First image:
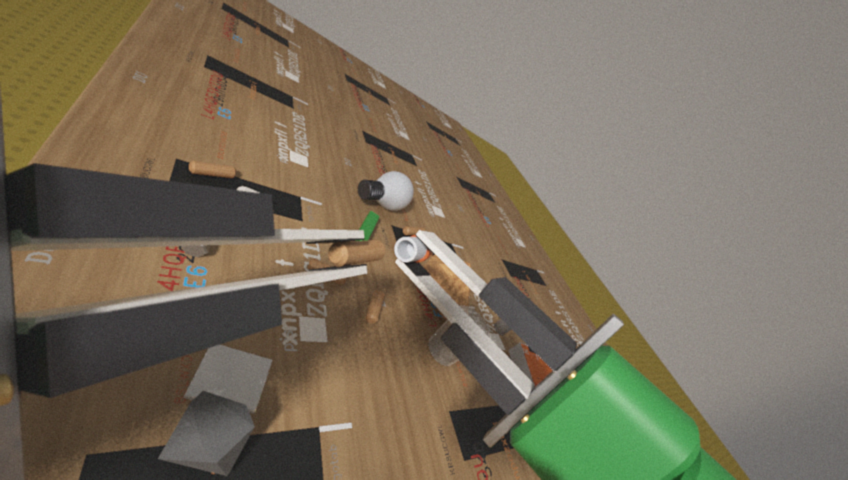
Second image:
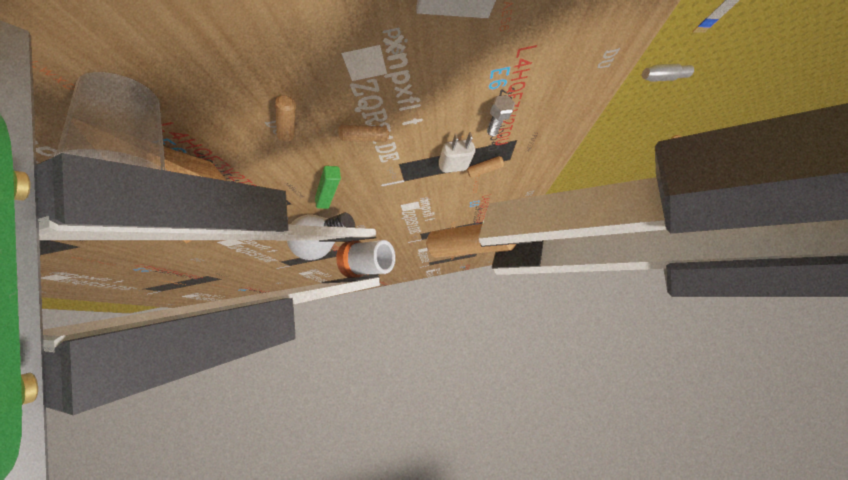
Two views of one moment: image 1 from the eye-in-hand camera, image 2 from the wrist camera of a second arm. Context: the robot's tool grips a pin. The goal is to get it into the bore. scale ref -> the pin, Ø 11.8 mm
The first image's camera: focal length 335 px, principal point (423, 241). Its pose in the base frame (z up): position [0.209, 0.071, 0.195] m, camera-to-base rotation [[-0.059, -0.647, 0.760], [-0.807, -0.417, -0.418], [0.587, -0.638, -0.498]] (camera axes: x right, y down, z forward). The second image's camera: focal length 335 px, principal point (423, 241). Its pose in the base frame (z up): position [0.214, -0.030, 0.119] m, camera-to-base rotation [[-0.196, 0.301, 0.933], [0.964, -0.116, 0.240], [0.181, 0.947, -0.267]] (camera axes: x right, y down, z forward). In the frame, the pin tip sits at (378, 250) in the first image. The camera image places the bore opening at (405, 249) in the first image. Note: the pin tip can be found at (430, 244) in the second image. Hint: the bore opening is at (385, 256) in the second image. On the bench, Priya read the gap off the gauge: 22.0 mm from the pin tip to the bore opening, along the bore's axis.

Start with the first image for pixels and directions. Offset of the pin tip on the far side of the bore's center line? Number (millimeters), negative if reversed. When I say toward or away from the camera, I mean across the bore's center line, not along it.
6.3

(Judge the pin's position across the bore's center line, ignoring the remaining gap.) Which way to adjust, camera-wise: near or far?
Near.

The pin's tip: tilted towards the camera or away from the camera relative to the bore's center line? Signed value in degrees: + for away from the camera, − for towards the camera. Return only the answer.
-1
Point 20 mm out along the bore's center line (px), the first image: (389, 251)
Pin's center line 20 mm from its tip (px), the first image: (357, 252)
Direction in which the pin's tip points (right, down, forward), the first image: [0.42, -0.03, 0.91]
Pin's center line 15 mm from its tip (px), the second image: (460, 240)
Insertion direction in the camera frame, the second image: [-0.84, 0.09, 0.53]
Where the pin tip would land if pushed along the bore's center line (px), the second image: (391, 248)
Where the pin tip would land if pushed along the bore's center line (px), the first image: (396, 248)
